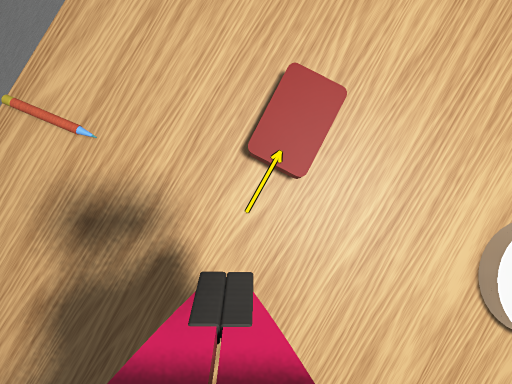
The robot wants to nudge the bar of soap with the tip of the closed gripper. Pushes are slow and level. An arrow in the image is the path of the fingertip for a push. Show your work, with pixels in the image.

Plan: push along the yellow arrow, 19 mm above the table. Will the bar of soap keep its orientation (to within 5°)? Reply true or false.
Center of mass: (295, 122)
Path: (247, 211) to (280, 152)
Looking along the push, its line passes 1 mm right of the center of mass.
That leaves almost no lever to turn it.
Answer: true
